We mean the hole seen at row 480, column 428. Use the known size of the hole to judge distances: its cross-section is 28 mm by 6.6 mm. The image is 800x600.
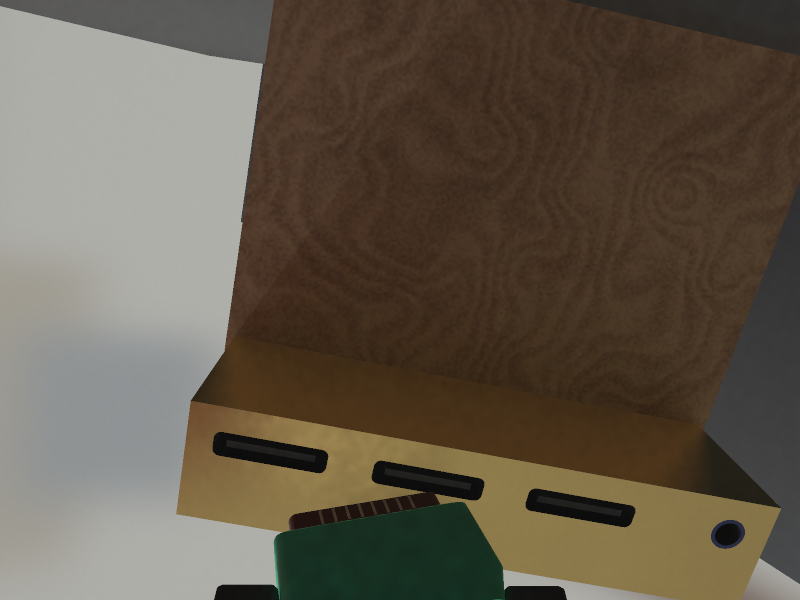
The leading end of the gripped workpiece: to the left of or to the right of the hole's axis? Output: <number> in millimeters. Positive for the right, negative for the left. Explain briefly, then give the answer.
Leading end at [364, 514], hole at [428, 480]
Gap along the axis ≈ 37.8 mm
Pushed straight in, it lands at [369, 418]
Its miss has a component of 56.1 px to the left
Scale that way ≈ 4.11 px/mm
Offset = 56.1 / 4.11 = 13.6 mm
=> -13.6

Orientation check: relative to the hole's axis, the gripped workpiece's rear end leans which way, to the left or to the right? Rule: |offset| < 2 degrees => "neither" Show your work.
Leading end at [364, 514]
10 mm back along its center line: [377, 553]
If it were straight, that would be at [362, 551]
The difference has a component of 15.6 px to the right
At about 5.98 px/mm, that's 15.6 / 5.98 = 2.6 mm
Its rear end leans asin(2.6 / 10) = 15° that way, so its leading end points to the left
=> right

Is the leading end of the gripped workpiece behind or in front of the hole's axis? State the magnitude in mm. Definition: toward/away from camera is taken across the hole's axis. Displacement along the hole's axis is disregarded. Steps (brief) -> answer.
Leading end at [364, 514], hole at [428, 480]
Gap along the axis ≈ 37.8 mm
Pushed straight in, it lands at [369, 418]
Its miss has a component of 64.2 px toward the viewer
Scale that way ≈ 3.66 px/mm
Offset = 64.2 / 3.66 = 17.5 mm
=> 17.5 mm in front

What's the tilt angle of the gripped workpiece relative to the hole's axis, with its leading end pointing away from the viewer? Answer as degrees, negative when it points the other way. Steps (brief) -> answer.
If it were straight, the gripped workpiece would be seen about 35° from end-on
It's seen about 41° from end-on
Its rear end leans 41 - 35 = 6° away from the viewer, so its leading end points toward the viewer
=> -6

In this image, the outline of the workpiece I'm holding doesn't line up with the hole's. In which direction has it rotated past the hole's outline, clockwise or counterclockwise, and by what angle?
Counterclockwise, 11°.

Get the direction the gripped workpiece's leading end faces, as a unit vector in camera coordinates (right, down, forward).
[-0.27, -0.35, 0.90]

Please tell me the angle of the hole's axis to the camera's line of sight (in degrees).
33

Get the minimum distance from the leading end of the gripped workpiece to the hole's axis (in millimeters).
22.2
